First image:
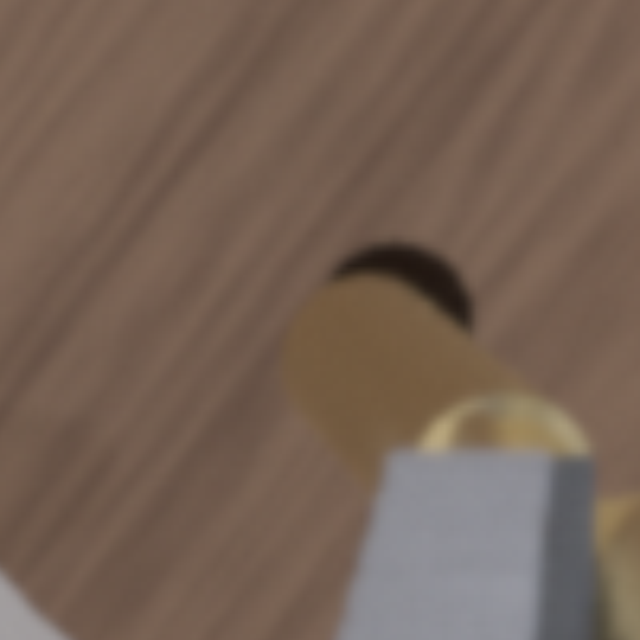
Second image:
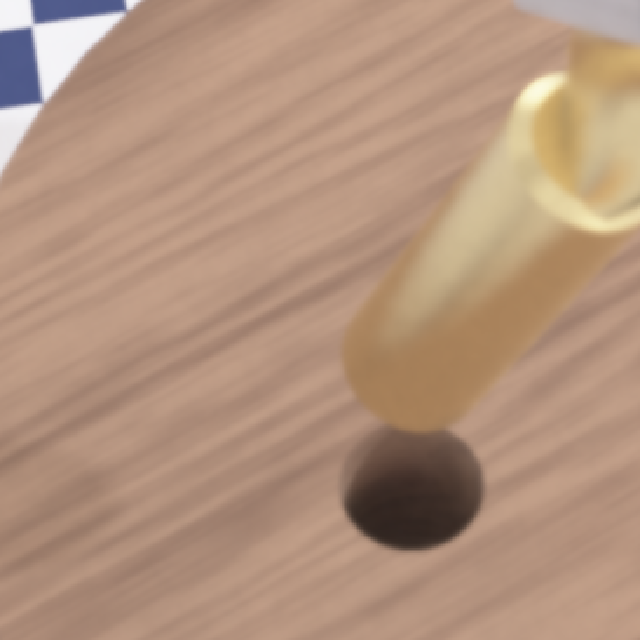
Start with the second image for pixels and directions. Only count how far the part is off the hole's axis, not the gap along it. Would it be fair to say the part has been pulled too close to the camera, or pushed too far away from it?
pushed

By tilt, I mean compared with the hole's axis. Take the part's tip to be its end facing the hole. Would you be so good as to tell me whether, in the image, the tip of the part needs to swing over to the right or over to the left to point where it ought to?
It needs to swing 18° over to the right.

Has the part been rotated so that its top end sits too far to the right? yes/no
yes

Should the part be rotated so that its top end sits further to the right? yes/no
no

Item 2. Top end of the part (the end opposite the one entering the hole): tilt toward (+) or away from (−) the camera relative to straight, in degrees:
6°

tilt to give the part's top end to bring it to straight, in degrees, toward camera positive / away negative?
-6°
